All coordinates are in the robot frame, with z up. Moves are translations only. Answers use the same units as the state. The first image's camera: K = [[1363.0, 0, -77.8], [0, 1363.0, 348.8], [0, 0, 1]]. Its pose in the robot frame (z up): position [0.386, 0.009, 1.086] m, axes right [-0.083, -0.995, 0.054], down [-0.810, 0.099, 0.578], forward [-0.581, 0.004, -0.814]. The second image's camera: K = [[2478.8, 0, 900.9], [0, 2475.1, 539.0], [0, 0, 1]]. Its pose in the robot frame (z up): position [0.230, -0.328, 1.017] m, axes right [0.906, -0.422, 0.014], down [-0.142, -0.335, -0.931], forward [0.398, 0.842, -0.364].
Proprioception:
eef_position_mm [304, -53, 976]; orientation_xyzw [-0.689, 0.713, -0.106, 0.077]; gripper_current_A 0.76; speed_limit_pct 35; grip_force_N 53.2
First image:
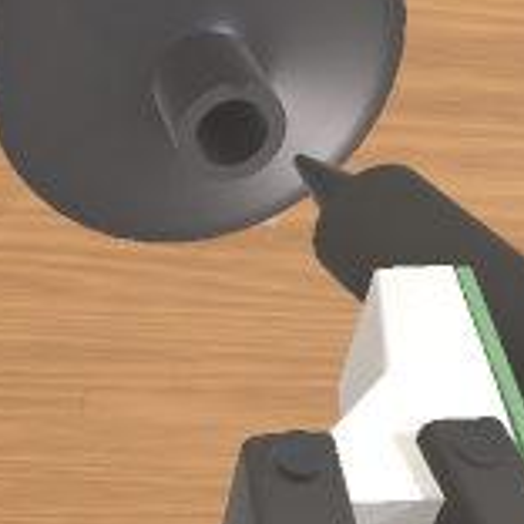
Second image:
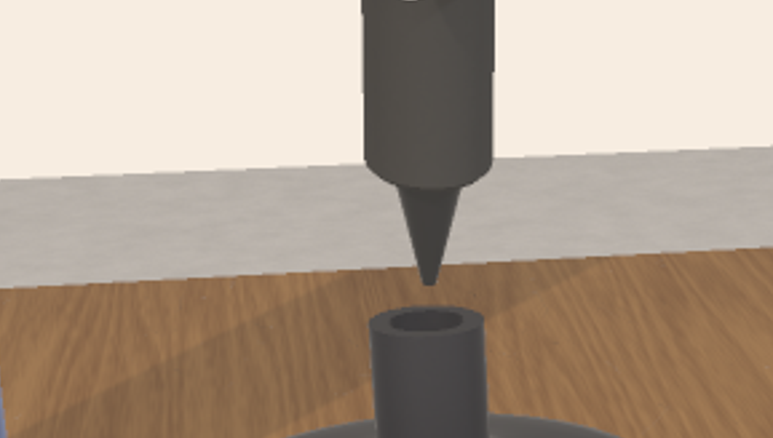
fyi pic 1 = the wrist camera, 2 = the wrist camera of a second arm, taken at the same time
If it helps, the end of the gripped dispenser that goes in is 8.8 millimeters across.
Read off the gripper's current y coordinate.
-53
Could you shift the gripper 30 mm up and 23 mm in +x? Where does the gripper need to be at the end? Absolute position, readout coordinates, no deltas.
[327, -53, 1006]
